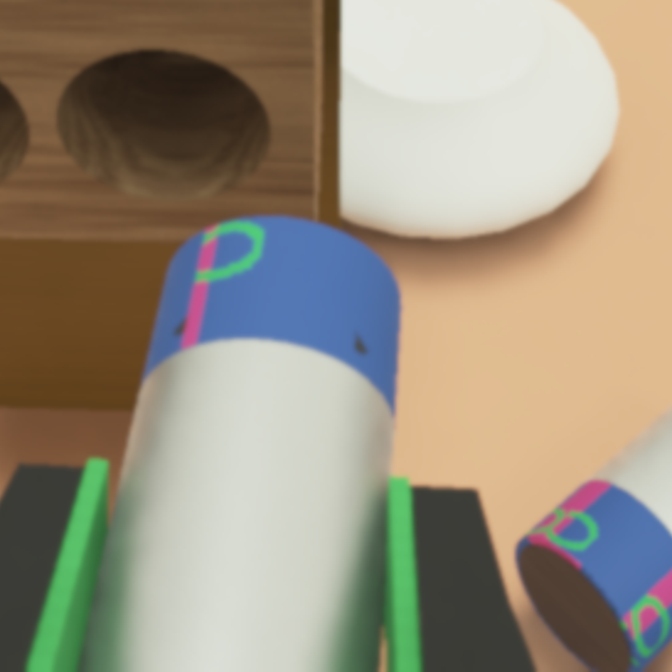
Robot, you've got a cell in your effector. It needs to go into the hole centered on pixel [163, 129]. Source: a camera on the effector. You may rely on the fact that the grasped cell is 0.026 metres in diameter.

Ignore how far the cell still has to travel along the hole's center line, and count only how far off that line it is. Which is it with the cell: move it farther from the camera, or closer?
Move it farther from the camera, 1.9 mm.
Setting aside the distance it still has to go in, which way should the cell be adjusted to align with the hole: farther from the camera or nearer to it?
Farther
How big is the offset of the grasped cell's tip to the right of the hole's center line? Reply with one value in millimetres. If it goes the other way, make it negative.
16.1
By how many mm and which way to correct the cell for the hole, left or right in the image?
16.1 mm left
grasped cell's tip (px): (283, 294)
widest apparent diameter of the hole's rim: 216 px
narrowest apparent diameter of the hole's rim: 150 px
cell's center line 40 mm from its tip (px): (231, 661)
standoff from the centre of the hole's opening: 24.7 mm
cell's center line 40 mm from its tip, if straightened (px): (260, 666)
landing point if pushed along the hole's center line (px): (293, 132)
